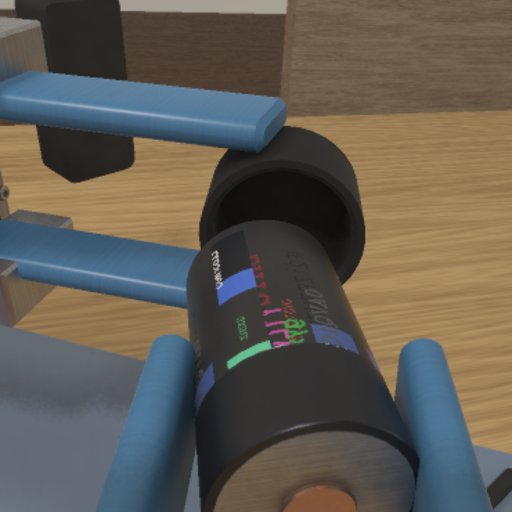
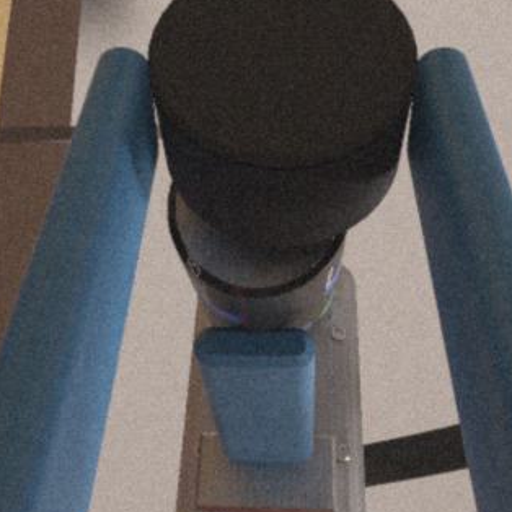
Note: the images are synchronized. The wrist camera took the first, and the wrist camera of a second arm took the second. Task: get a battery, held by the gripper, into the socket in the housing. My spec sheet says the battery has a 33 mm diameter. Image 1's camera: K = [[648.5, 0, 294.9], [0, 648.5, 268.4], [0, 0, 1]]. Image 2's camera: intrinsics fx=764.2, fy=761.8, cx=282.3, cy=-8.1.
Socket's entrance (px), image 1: x=282, y=238
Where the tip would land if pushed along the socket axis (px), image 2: x=256, y=157
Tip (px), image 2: x=258, y=201
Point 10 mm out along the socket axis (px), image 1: x=280, y=259
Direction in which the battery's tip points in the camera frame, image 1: [-0.18, -0.50, 0.84]
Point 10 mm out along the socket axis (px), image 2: x=282, y=167

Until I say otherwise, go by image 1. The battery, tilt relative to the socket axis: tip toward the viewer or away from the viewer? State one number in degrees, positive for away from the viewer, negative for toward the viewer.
1
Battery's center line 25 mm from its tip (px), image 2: x=263, y=240

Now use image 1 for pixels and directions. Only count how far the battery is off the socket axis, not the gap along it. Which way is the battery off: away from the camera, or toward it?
away
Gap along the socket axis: 14.3 mm

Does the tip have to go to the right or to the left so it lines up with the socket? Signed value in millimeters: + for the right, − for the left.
4.0

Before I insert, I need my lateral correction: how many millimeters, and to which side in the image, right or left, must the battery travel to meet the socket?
4.0 mm, right
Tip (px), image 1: x=260, y=285
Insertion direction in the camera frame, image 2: [0.00, -0.70, -0.71]

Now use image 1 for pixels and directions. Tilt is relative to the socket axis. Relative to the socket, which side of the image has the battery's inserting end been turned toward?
Left

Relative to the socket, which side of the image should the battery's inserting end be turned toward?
Right
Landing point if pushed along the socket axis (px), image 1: x=264, y=253
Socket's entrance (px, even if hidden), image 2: x=282, y=136
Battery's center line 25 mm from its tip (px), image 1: x=278, y=354

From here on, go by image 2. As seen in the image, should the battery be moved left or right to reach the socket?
Right

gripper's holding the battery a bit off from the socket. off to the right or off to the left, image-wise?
to the left
